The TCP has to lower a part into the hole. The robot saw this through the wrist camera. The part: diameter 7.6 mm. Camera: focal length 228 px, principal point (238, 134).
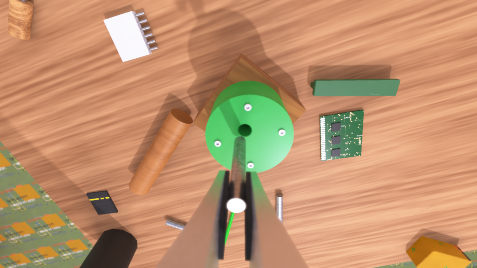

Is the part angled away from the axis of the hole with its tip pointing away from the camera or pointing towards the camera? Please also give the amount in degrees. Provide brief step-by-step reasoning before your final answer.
Tip at (240, 141)
50 mm back along its center line: (236, 195)
If it were straight, that would be at (238, 195)
The difference has a component of 0.1 px away from the camera
At about 1.77 px/mm, that's 0.1 / 1.77 = 0.1 mm
Its back end leans asin(0.1 / 50) = 0° that way
Final answer: 0 deg
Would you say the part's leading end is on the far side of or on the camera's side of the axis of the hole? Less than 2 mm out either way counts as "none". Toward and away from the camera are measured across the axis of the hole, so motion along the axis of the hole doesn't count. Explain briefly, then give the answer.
Tip at (240, 141), hole at (244, 130)
Gap along the axis ≈ 6.1 mm
Pushed straight in, it lands at (240, 137)
Its miss has a component of 6.7 px away from the camera
Scale that way ≈ 1.37 px/mm
Offset = 6.7 / 1.37 = 4.9 mm
Final answer: far side
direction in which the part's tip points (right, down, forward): [0.03, -0.44, 0.89]
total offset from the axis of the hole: 5.7 mm
